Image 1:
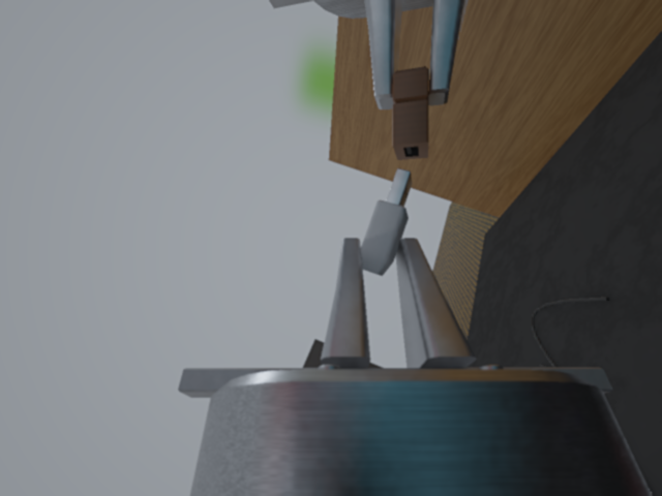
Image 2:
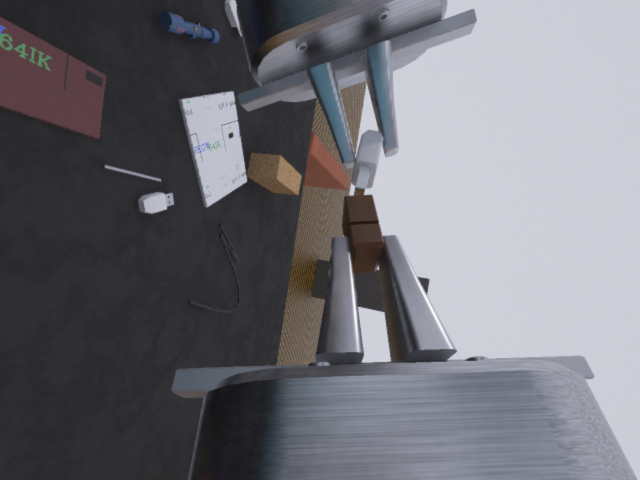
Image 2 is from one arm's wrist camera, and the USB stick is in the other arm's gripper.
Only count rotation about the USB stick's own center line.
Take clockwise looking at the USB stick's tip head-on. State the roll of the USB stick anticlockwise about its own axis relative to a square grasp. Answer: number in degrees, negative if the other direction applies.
-18
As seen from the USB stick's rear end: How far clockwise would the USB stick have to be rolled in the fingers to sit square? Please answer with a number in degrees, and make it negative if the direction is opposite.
+18
